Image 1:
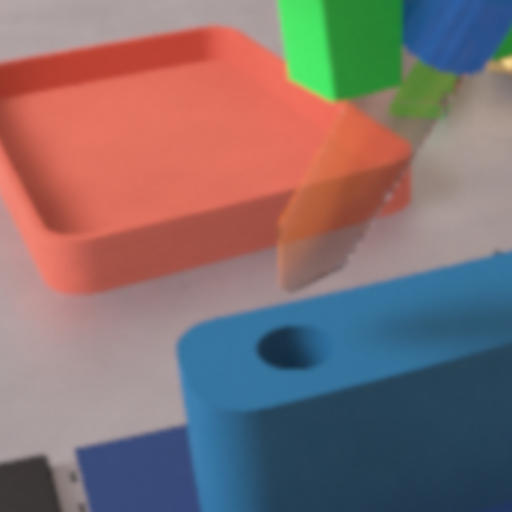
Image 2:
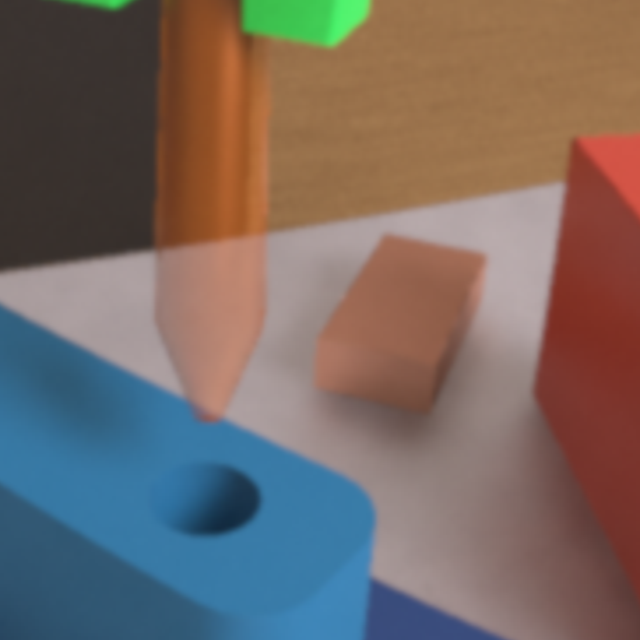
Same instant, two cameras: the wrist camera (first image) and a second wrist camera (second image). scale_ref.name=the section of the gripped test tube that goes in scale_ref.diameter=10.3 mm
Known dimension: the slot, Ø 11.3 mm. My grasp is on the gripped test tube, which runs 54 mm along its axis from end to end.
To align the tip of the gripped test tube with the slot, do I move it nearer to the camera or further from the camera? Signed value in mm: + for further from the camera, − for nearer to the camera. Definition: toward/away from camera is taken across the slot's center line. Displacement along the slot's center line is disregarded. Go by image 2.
+0.2

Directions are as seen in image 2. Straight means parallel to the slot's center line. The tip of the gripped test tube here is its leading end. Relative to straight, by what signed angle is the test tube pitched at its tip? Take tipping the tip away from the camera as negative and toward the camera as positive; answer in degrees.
+30°

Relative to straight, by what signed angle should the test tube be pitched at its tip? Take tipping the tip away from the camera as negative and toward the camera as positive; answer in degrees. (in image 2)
-30°

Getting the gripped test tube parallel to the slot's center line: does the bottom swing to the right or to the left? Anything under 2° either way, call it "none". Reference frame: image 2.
none
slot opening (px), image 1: (295, 347)
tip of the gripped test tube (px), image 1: (288, 284)
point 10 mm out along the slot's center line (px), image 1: (291, 286)
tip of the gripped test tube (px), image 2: (208, 419)
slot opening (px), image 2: (204, 498)
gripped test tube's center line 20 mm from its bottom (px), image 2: (211, 209)
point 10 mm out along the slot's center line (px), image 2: (204, 420)
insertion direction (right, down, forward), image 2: [-0.04, 0.94, 0.34]
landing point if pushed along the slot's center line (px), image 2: (208, 499)
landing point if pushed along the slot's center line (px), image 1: (293, 347)

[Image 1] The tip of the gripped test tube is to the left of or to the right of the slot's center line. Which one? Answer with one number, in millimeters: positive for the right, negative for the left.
-0.4

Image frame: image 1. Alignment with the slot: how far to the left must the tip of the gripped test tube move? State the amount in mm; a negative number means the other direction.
-0.4
